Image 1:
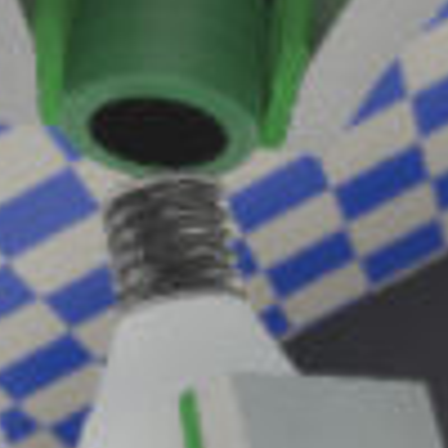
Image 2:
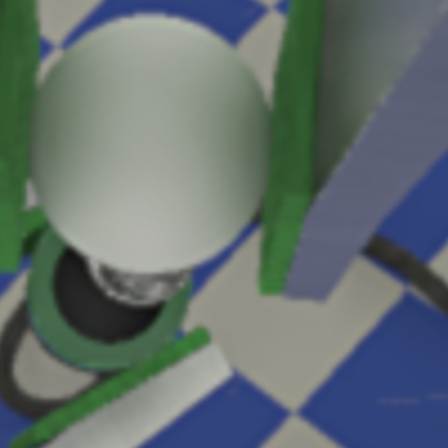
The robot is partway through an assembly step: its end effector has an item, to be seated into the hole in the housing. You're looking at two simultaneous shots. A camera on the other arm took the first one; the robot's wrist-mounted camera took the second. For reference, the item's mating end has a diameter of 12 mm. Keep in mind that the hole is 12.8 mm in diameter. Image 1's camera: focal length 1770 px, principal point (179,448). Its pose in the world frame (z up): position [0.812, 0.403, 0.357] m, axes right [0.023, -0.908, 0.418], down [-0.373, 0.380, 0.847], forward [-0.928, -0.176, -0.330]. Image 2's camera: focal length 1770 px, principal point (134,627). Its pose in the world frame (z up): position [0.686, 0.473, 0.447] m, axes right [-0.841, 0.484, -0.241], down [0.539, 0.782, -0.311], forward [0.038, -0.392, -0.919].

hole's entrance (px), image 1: (157,134)
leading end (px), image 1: (162,193)
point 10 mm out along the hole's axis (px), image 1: (144,233)
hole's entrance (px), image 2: (110,285)
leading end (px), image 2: (140,254)
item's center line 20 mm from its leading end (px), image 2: (147,175)
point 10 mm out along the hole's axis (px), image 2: (116,278)
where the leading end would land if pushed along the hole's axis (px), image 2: (138,257)
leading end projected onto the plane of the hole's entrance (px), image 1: (166,158)
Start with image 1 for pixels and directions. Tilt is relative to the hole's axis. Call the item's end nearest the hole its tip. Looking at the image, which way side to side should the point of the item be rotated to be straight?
Right
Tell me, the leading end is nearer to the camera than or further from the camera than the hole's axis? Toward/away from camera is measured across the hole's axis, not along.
further
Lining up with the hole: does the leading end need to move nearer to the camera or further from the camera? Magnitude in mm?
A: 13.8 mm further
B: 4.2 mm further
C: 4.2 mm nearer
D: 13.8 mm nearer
C
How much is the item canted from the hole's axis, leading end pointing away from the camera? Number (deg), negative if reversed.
-6
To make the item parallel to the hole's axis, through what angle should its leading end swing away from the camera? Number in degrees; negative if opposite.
6
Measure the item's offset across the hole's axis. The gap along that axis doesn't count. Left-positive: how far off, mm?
-1.1 mm
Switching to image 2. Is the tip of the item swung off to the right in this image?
Yes.
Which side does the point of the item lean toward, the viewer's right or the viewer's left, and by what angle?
The viewer's right, 2°
